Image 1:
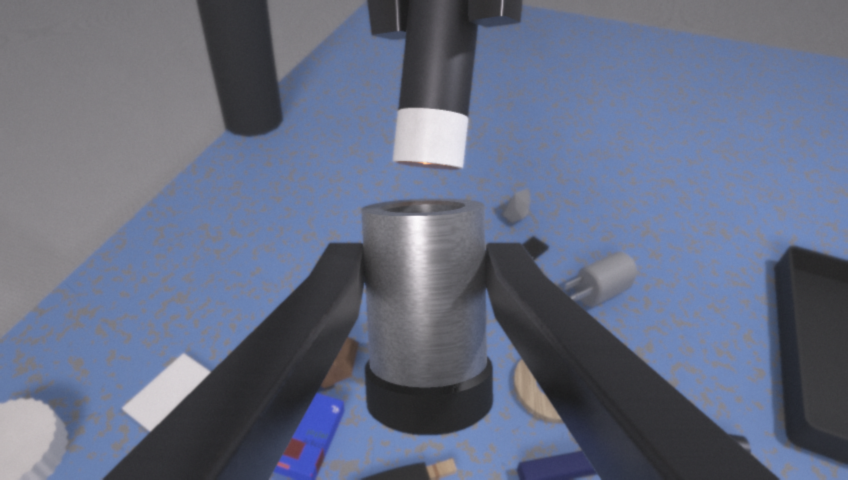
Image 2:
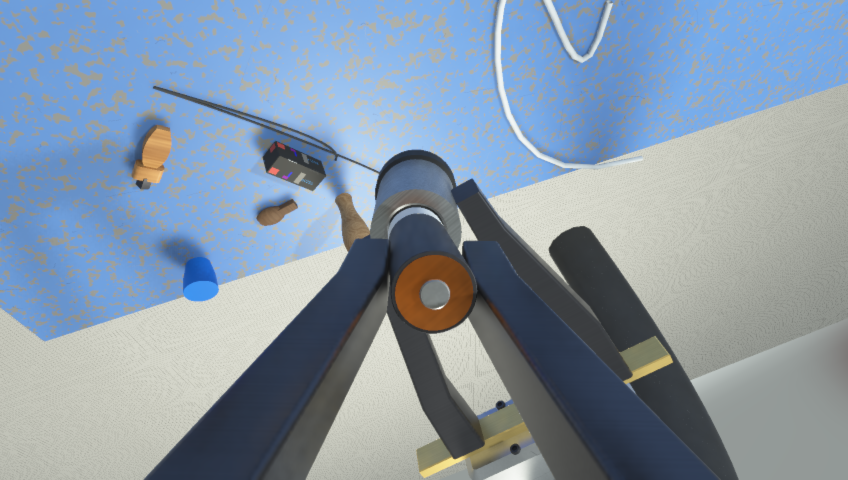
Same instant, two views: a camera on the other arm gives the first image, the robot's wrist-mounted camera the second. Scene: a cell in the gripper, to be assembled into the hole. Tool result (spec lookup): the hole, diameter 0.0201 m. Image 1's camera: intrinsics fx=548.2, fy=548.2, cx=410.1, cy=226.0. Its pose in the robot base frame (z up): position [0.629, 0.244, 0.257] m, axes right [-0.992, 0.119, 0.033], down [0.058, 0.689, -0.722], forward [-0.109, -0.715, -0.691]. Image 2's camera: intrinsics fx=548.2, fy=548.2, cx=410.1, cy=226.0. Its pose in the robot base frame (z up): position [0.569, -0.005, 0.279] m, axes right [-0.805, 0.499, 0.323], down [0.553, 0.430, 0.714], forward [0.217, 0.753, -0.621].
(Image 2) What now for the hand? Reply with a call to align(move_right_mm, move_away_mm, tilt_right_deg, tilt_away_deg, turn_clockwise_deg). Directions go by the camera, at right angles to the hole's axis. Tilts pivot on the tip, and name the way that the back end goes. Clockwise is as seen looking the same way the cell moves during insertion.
align(0.0, 3.4, -3, 11, 0)
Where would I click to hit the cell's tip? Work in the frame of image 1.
(427, 166)
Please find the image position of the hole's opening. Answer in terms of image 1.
(422, 206)
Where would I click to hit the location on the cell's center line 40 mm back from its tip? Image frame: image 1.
(444, 10)
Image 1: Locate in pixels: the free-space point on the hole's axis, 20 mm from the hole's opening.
(419, 127)
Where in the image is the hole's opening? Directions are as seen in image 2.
(415, 233)
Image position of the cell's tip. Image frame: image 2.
(415, 234)
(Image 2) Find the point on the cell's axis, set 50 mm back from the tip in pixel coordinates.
(428, 274)
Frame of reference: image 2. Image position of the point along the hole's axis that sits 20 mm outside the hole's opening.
(415, 256)
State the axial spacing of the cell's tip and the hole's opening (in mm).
10.1 mm
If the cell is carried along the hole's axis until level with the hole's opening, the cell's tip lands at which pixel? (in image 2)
(415, 224)
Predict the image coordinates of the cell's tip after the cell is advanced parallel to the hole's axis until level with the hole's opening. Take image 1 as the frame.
(428, 204)
